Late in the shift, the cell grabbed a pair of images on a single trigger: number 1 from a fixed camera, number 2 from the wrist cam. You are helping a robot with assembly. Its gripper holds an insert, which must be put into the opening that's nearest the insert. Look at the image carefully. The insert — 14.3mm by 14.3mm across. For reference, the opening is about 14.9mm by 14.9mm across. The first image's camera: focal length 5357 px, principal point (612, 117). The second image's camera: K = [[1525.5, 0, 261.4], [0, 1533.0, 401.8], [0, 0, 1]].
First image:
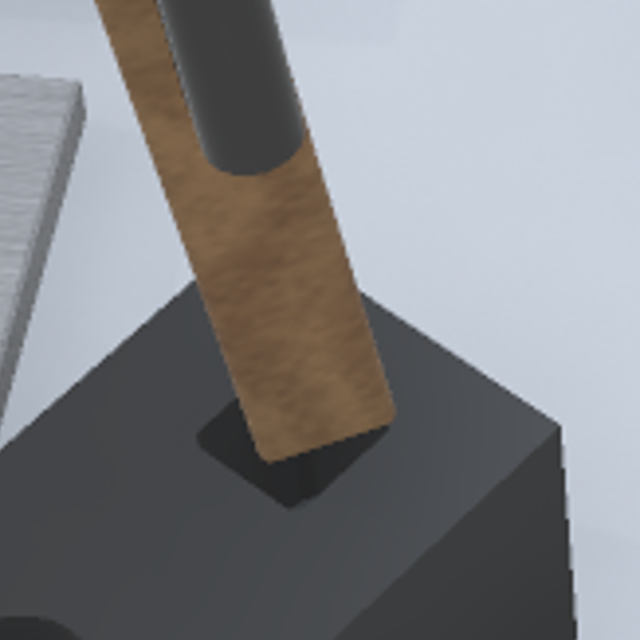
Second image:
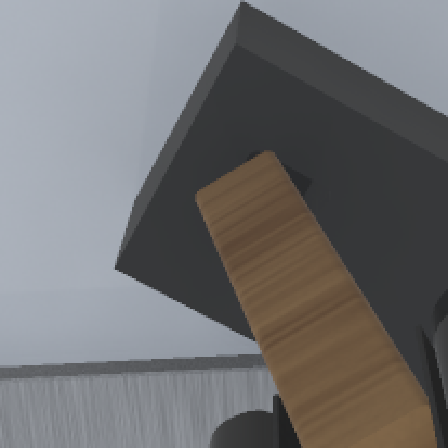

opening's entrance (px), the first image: (292, 431)
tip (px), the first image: (311, 383)
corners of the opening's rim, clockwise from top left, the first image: (188, 440), (289, 350), (397, 423), (296, 515)
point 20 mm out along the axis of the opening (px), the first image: (275, 310)
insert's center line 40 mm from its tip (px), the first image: (246, 191)
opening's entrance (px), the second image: (271, 209)
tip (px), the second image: (253, 208)
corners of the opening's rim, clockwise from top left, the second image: (253, 147), (334, 191), (288, 268), (209, 226)
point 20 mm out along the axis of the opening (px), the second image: (270, 249)
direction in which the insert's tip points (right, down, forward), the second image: [-0.17, -0.43, 0.89]
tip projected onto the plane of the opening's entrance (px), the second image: (254, 199)
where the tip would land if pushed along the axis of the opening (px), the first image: (315, 412)
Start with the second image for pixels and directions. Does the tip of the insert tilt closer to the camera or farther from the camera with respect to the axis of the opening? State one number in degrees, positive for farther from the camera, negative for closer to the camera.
-1
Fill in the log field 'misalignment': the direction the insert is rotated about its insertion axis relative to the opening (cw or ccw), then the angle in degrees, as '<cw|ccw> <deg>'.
cw 32
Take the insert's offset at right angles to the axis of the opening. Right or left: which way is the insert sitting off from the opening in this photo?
left
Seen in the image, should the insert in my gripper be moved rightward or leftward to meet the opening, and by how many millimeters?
Rightward, 3 mm
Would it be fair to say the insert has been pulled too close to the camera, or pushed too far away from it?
pulled
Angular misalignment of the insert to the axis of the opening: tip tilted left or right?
left
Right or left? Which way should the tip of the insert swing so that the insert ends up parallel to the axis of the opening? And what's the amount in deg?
right, 11°
